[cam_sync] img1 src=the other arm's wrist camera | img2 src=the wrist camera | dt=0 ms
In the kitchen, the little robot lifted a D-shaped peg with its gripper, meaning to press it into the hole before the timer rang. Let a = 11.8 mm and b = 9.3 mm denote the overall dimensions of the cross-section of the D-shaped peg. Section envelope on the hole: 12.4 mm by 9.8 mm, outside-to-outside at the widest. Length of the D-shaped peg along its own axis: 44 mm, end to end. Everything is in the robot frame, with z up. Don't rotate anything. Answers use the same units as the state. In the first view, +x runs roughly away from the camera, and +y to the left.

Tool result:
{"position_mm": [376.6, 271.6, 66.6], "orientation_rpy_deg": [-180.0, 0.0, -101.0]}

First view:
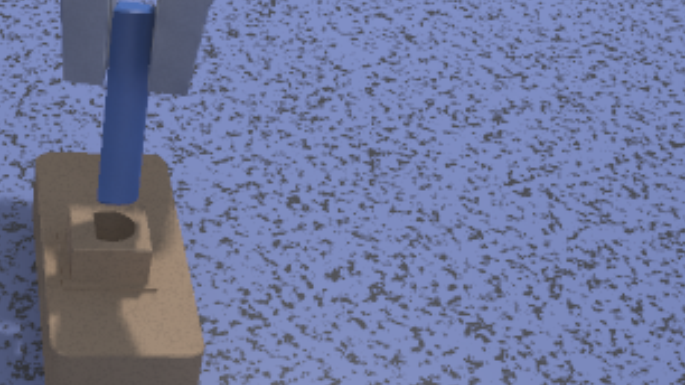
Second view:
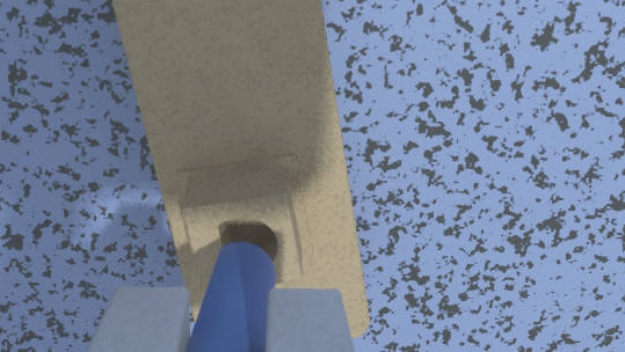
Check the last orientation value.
[-180.0, 0.0, -101.0]
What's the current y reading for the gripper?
271.6 mm
